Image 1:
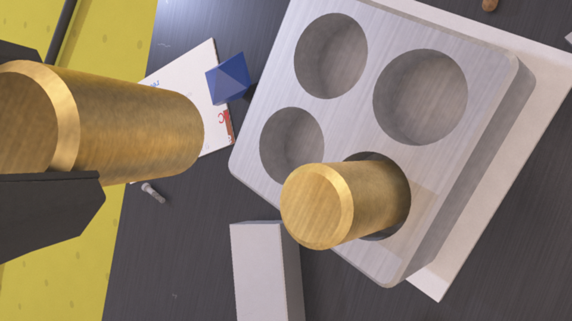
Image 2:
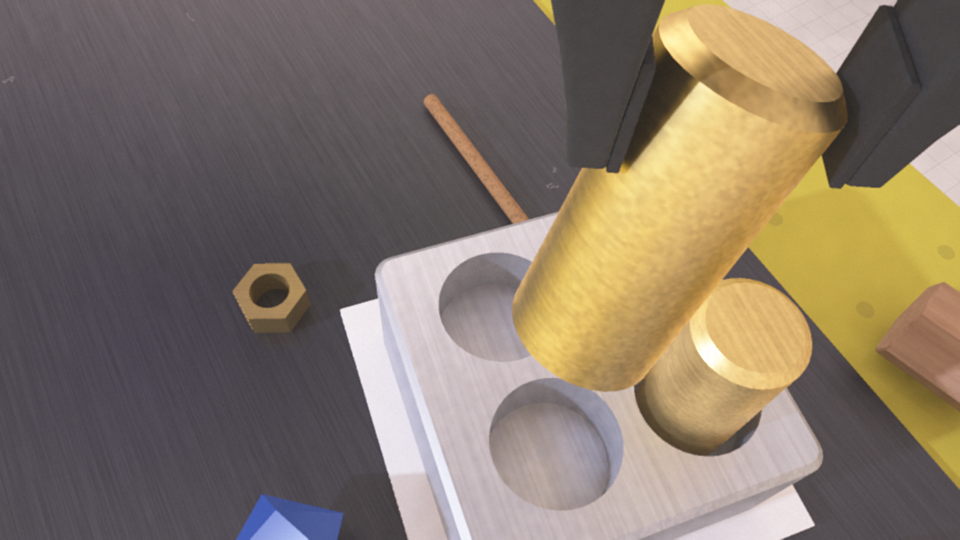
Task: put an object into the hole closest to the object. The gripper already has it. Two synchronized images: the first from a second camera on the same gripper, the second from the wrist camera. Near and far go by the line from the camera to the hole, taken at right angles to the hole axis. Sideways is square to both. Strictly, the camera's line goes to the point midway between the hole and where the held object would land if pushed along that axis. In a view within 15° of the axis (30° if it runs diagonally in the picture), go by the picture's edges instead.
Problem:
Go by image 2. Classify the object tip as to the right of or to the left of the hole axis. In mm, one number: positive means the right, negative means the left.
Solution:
-3.7
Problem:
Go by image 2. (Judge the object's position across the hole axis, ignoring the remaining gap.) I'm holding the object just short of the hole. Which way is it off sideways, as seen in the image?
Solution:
Left.
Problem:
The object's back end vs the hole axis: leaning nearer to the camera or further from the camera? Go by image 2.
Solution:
Further
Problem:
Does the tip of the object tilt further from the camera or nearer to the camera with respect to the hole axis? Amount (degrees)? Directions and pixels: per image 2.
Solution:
Nearer, 20°
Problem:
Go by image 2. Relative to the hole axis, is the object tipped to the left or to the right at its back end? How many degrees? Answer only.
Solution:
Right, 7°
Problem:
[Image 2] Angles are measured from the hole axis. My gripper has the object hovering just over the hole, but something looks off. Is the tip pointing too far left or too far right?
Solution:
Too far left.
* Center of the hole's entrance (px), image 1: [290, 146]
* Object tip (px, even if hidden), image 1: [168, 133]
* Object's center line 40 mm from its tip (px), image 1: [41, 130]
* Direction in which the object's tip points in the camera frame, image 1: [0.25, -0.05, 0.97]
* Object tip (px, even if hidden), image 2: [576, 337]
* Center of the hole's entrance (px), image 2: [556, 441]
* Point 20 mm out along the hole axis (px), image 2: [573, 406]
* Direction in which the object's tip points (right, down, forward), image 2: [-0.32, 0.68, 0.66]
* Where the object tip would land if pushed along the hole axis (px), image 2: [535, 440]
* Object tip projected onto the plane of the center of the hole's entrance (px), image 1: [283, 137]
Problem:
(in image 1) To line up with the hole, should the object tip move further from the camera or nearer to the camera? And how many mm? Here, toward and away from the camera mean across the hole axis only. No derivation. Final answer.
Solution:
Nearer, 2.8 mm
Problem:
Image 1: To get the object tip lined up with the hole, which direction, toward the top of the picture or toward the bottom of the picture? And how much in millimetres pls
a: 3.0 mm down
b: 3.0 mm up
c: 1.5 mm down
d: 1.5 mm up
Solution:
a
